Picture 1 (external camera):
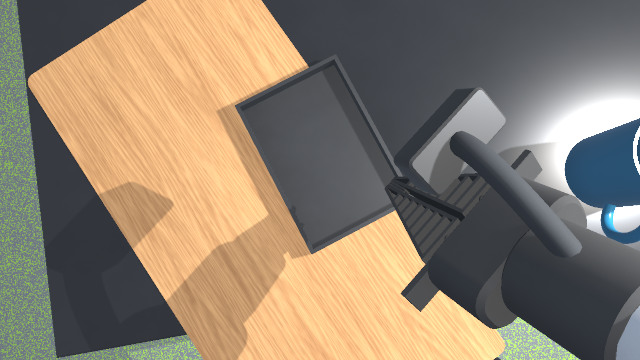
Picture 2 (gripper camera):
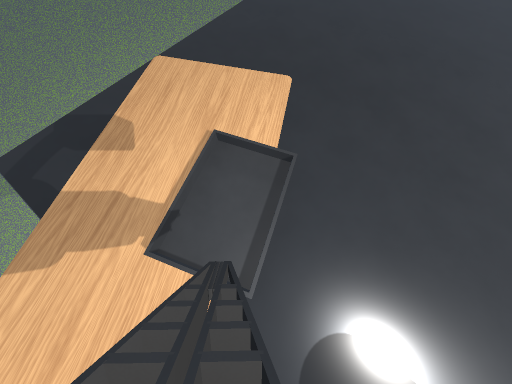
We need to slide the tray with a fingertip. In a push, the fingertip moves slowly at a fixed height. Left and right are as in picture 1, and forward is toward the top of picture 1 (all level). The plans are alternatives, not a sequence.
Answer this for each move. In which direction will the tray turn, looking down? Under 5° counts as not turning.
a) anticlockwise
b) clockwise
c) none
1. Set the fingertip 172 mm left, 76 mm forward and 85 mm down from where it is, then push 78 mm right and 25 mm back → b
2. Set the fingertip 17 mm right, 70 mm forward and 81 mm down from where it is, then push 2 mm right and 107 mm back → b
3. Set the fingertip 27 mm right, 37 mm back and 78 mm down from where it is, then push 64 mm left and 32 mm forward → b
